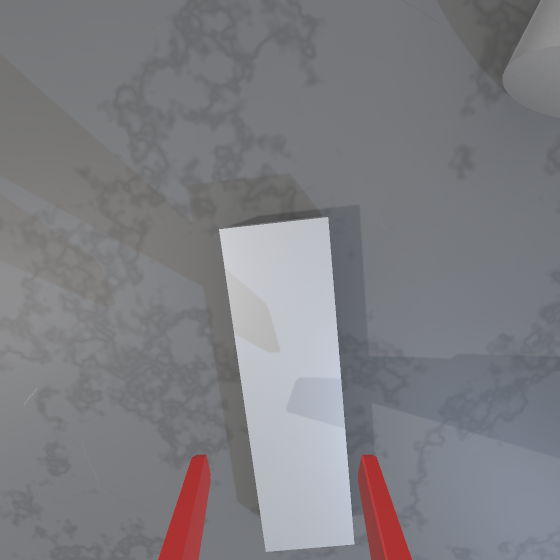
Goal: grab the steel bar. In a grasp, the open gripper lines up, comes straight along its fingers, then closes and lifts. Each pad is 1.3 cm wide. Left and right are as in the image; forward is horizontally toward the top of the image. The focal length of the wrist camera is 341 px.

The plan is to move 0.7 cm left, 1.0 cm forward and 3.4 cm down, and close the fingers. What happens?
A finger hits the steel bar on the way in.

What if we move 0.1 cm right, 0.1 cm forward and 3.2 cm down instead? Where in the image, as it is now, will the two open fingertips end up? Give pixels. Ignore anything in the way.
(228, 403) and (343, 402)

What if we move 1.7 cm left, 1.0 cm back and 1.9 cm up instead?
(127, 554) and (306, 554)
